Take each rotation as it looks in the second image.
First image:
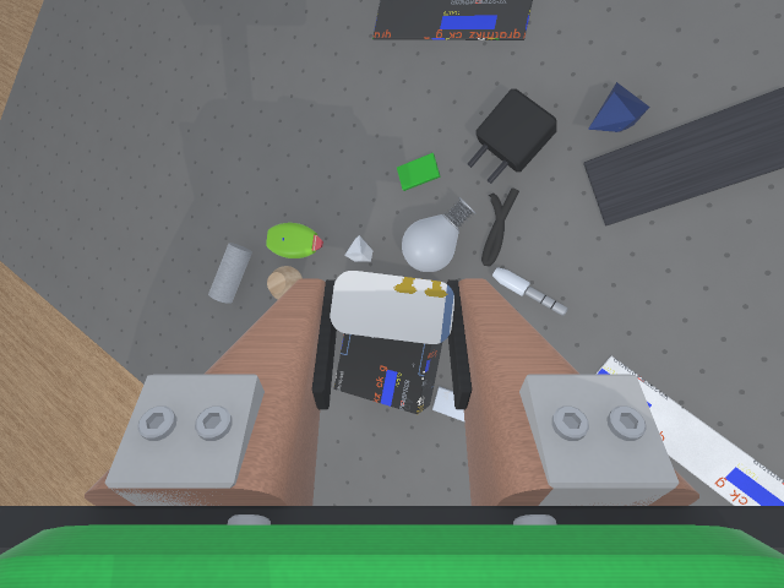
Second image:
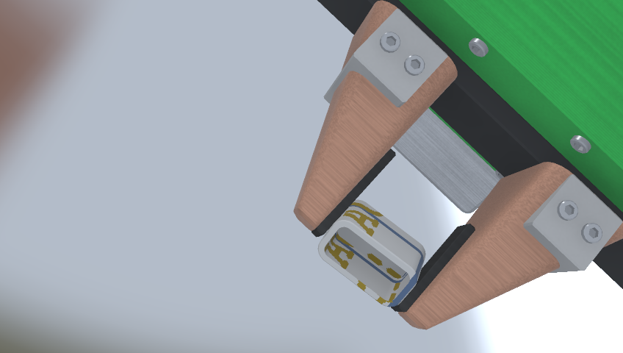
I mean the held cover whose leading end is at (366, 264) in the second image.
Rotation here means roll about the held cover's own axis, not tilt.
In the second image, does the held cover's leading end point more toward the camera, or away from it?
toward

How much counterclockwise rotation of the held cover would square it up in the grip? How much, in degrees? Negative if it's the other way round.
-7.1

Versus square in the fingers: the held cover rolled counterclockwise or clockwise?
counterclockwise
